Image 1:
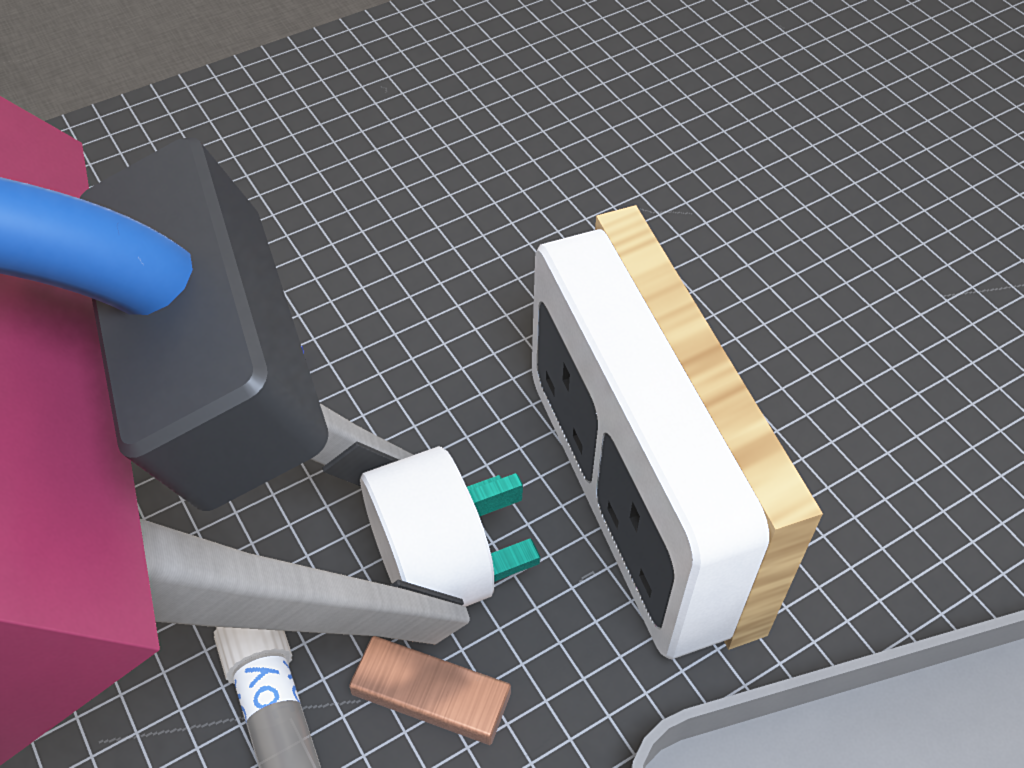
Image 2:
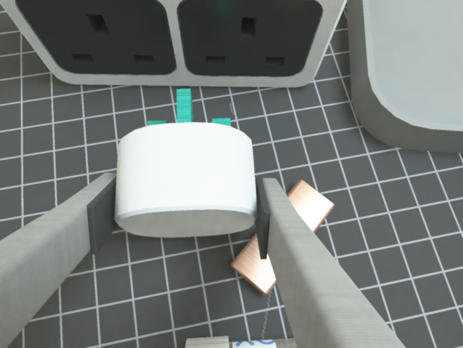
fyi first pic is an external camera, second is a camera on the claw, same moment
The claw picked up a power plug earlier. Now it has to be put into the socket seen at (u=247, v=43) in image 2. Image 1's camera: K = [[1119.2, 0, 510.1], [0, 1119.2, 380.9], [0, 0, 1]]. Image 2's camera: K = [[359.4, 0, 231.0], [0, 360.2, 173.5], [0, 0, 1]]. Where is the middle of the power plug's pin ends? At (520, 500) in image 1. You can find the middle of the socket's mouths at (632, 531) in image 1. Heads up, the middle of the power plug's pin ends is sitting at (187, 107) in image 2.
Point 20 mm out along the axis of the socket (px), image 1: (561, 554)
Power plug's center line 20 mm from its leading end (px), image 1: (451, 526)
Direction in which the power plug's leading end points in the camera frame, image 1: [0.92, -0.32, 0.23]
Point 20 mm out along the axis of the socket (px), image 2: (248, 93)
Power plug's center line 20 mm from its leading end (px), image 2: (188, 165)
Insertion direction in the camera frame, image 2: [0.00, -0.94, 0.33]
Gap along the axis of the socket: 24 mm
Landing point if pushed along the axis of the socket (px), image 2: (190, 45)
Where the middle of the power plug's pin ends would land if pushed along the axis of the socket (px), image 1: (602, 475)
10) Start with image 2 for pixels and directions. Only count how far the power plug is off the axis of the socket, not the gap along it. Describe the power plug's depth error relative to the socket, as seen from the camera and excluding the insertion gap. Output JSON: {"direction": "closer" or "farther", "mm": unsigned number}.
{"direction": "farther", "mm": 2}
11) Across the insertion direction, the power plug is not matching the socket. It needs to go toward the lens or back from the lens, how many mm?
Toward the lens, 2 mm.
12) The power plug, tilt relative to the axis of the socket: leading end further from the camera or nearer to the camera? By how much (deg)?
0 deg
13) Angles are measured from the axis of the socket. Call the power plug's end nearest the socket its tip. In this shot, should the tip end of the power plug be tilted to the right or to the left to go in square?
It should be tilted to the right.
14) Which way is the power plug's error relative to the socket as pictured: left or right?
Left
